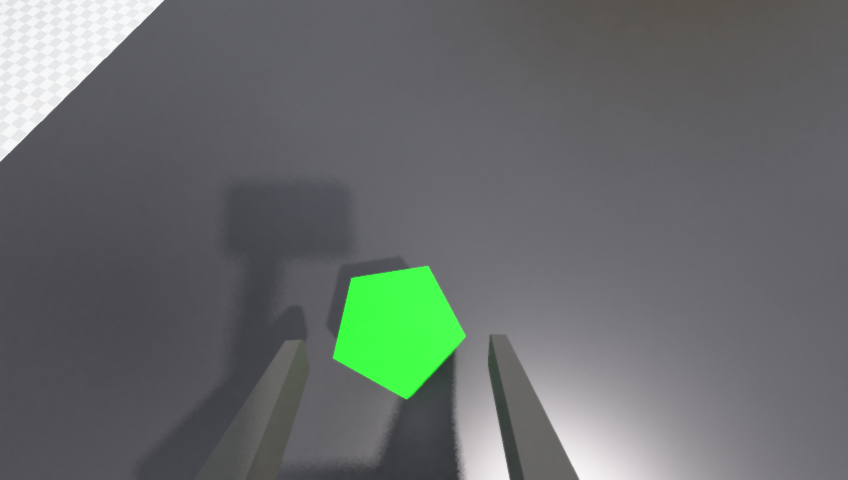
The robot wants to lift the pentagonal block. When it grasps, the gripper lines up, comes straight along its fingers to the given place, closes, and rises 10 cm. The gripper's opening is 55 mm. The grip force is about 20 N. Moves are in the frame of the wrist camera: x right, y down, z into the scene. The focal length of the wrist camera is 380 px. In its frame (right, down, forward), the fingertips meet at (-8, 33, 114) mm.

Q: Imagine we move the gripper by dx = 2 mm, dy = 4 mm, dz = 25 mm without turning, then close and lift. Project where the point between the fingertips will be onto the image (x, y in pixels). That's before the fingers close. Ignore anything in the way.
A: (406, 340)

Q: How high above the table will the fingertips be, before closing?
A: 18 mm

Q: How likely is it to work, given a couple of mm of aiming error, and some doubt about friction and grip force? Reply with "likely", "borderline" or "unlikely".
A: likely

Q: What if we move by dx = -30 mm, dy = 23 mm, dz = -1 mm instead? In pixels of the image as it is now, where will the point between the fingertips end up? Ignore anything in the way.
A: (296, 429)

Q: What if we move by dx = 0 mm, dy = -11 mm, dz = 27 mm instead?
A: (402, 299)
